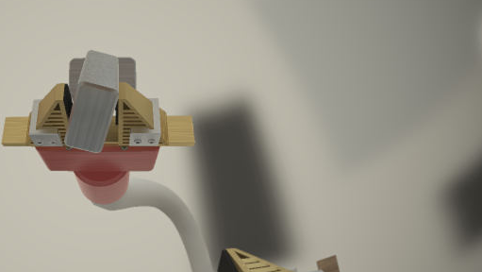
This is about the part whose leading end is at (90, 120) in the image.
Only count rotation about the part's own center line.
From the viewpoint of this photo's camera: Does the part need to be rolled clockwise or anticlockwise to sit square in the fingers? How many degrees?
anticlockwise, 16 degrees
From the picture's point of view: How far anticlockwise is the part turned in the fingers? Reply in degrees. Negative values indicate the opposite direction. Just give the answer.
-16
